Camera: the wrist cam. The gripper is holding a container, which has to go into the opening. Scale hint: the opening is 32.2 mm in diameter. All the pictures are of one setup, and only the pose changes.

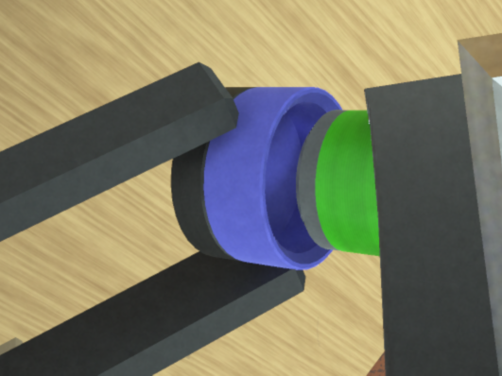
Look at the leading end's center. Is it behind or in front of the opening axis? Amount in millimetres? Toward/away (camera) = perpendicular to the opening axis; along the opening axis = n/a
0.0 mm
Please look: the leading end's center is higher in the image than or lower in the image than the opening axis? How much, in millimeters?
0.0 mm
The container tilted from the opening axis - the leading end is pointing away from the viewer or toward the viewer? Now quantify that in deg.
0 degrees
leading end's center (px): [327, 177]

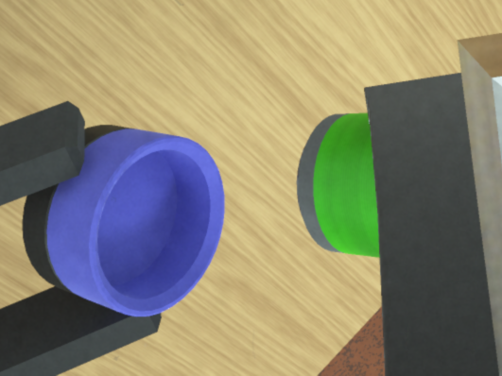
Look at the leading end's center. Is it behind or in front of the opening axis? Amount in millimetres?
14.9 mm behind
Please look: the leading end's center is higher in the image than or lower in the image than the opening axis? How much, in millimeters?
16.7 mm higher
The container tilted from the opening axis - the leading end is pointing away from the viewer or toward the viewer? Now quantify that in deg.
3 degrees away
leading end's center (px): [332, 181]

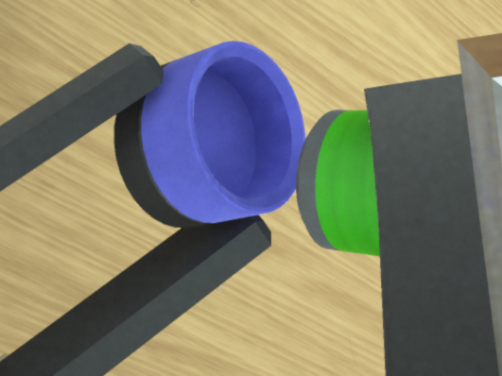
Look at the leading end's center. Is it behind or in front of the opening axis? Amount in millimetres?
4.1 mm behind
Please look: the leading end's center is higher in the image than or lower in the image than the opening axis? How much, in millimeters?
14.9 mm lower
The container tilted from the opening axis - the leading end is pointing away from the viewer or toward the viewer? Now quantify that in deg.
2 degrees toward
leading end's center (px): [327, 177]

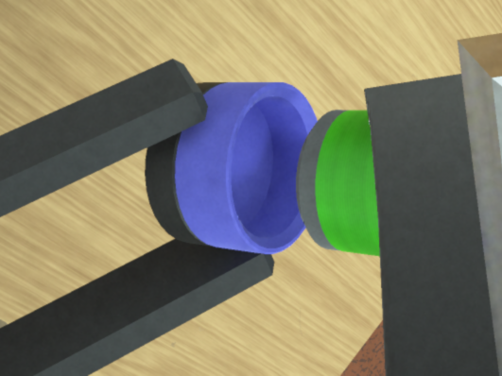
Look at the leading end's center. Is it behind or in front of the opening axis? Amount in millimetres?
3.8 mm in front
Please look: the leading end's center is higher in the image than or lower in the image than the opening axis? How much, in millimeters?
1.7 mm lower
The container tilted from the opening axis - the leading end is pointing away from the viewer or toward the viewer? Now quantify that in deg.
0 degrees
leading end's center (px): [327, 177]

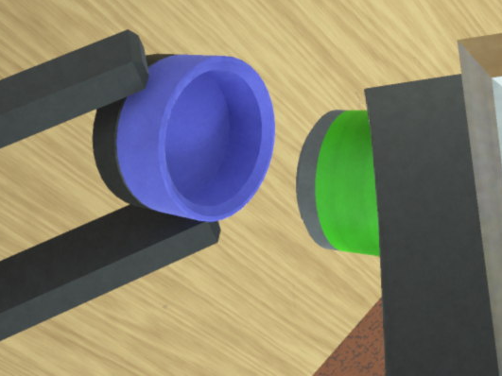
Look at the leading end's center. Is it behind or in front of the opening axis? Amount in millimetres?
3.0 mm behind
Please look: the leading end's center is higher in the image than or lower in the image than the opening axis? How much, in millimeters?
5.5 mm lower
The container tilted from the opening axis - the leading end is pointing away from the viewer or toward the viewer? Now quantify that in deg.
5 degrees toward
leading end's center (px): [327, 177]

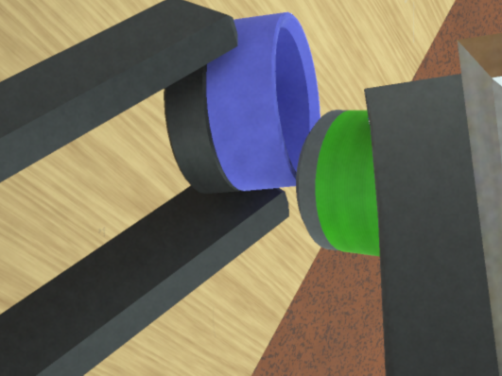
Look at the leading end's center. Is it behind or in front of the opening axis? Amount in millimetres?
4.1 mm in front
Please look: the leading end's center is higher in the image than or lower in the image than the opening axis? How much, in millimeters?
17.9 mm lower
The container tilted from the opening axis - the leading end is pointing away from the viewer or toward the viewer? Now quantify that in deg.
18 degrees away
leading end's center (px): [327, 177]

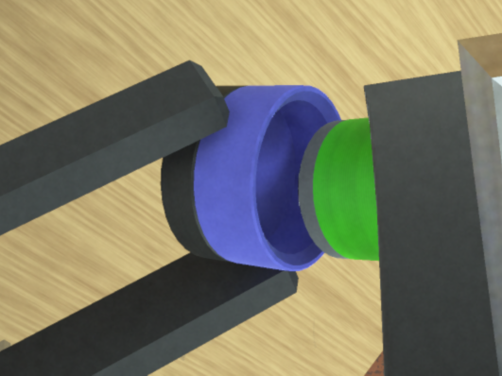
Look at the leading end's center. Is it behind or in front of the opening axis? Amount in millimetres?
6.7 mm behind
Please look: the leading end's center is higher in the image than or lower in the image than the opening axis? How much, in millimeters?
2.0 mm lower
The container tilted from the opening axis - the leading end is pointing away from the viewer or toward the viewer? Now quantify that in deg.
9 degrees away
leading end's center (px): [335, 188]

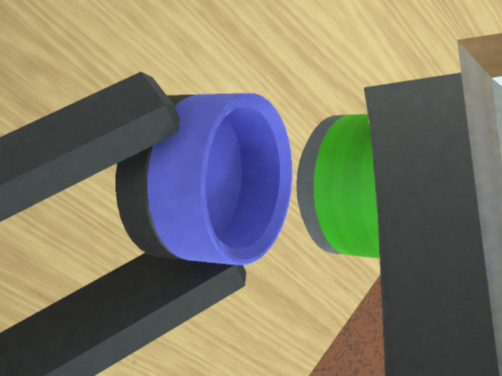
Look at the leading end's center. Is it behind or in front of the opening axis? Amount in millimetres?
1.2 mm in front
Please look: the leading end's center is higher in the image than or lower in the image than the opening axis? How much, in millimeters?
0.6 mm lower
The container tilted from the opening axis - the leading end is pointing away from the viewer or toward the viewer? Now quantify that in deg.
9 degrees away
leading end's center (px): [331, 182]
